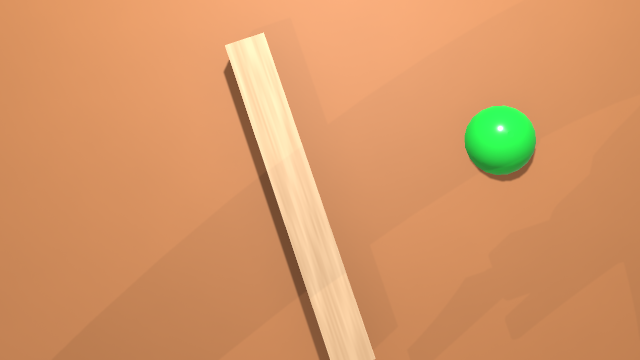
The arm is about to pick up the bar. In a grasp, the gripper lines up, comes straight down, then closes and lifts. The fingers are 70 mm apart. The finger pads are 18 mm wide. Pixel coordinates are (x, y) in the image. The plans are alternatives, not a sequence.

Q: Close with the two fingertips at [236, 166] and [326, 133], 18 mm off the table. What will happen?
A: It's held firmly, and lifts cleanly.

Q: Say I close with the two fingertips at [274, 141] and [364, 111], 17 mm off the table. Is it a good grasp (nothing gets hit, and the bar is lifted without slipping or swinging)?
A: No

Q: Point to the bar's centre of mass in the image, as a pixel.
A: [298, 199]

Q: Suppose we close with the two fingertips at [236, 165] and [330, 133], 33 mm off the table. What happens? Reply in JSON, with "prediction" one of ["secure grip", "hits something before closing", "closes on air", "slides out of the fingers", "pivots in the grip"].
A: {"prediction": "closes on air"}

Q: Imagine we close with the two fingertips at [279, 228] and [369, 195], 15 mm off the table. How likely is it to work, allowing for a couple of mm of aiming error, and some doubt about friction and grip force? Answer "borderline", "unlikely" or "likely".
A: likely

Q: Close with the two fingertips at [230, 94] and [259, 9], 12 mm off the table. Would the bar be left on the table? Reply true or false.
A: true
